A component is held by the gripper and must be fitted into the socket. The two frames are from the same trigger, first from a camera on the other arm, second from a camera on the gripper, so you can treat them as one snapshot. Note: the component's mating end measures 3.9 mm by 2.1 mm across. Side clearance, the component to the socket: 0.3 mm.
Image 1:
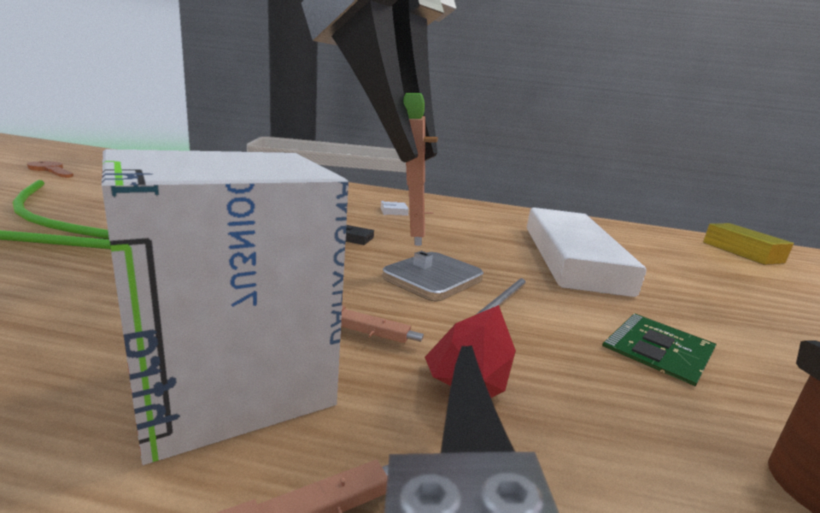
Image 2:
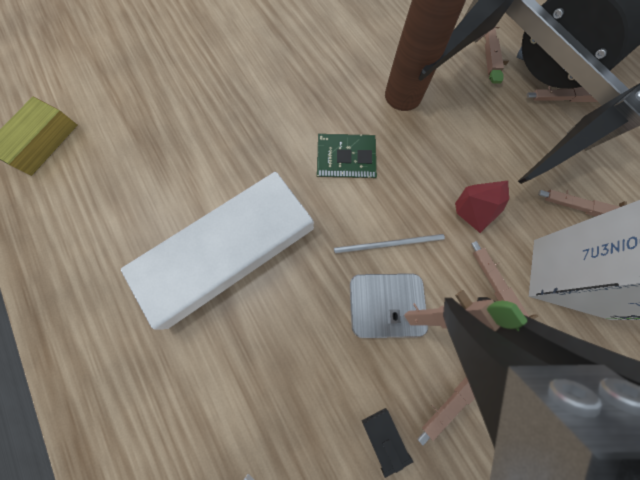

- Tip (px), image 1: (418, 244)
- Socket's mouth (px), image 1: (423, 253)
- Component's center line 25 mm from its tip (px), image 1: (416, 196)
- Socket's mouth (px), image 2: (395, 316)
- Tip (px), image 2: (405, 318)
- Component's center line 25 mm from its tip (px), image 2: (432, 317)
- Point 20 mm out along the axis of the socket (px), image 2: (405, 315)
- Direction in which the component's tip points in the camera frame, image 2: [-0.21, 0.27, 0.94]
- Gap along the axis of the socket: 5 mm
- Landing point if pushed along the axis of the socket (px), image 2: (402, 318)
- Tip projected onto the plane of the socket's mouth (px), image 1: (416, 254)

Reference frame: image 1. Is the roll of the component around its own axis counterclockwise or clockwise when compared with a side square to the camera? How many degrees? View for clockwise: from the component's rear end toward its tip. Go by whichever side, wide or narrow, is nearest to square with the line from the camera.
Unclear from this view: somewhere between 51 degrees clockwise and 8 degrees counterclockwise. A closer look or another angle would help.

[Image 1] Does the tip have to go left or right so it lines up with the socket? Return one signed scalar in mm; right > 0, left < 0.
3

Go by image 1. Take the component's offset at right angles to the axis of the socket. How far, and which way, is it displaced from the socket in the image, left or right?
3 mm left

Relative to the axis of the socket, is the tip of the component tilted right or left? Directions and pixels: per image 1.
Right

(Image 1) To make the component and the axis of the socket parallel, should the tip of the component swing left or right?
Left

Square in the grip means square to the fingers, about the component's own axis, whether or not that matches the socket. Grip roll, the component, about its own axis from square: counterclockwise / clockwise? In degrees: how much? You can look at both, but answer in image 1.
Hard to tell from this view: somewhere between 9 degrees counterclockwise and 43 degrees counterclockwise. I'd look again from closer, or from another side.

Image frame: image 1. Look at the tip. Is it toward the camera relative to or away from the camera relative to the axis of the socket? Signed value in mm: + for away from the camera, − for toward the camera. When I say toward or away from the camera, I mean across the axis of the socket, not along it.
-2

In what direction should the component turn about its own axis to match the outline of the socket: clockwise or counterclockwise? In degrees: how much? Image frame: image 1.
Unclear from this view: probably between 41 degrees clockwise and 7 degrees clockwise. A closer look or another angle would help.

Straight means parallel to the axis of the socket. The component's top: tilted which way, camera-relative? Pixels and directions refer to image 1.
Toward the camera.

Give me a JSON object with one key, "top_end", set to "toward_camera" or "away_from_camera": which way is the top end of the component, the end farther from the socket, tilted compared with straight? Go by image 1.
{"top_end": "toward_camera"}

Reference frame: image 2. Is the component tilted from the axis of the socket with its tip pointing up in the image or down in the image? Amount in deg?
0 degrees
